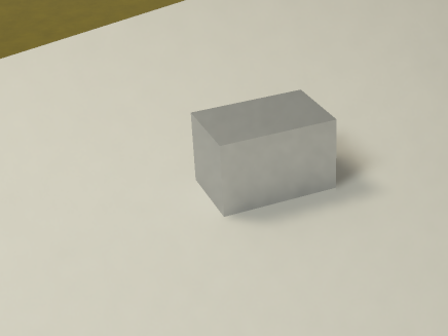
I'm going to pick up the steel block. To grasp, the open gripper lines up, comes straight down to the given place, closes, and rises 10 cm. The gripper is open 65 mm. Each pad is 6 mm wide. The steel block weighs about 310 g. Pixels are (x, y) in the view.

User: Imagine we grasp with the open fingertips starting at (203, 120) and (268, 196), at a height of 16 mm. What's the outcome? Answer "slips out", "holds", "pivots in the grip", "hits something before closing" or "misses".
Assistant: holds
